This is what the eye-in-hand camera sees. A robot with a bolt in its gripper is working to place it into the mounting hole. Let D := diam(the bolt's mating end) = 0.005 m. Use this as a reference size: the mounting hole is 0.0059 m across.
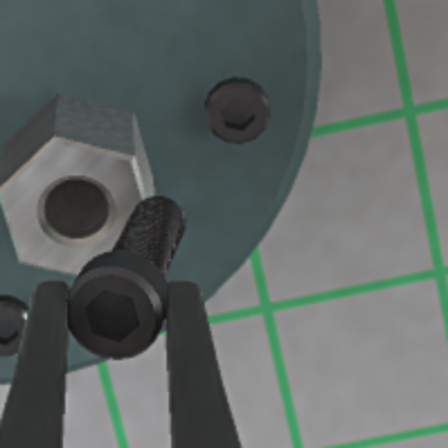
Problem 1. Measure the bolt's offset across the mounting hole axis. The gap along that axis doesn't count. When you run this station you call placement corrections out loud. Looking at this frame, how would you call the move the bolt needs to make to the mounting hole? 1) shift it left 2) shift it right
1

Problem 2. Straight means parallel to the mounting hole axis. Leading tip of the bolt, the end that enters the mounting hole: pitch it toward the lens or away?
Toward the lens

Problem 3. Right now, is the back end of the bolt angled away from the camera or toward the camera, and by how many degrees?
Toward the camera, 4.7 degrees

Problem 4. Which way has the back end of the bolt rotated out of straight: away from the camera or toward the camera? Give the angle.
Toward the camera, 4.7°

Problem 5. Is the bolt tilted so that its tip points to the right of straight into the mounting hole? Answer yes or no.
yes

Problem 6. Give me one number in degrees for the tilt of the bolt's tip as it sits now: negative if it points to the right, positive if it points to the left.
-10.4°
